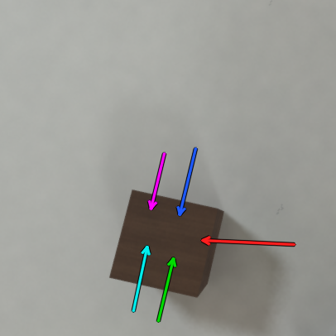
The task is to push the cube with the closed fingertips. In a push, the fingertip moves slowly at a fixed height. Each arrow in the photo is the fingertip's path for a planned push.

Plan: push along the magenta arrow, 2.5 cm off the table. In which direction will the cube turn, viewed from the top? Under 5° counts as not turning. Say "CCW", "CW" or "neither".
CCW
